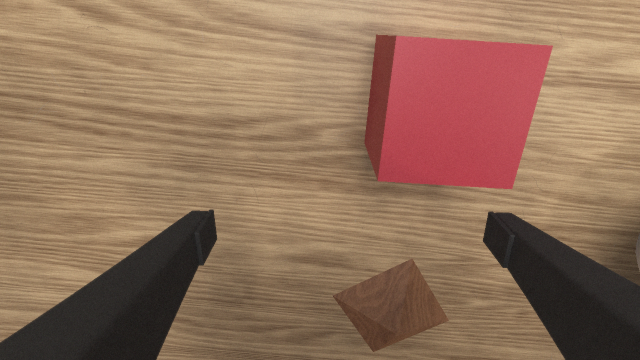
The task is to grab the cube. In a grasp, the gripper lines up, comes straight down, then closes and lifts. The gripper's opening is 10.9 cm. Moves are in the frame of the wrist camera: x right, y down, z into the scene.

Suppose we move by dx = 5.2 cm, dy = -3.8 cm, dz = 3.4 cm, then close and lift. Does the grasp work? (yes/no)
yes

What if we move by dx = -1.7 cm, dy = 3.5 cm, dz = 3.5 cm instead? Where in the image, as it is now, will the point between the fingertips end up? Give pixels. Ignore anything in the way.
(310, 286)

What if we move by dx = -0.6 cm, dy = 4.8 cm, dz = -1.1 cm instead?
(334, 355)

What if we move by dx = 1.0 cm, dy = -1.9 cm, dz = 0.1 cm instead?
(374, 178)

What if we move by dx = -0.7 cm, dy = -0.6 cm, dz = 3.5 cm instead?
(329, 205)
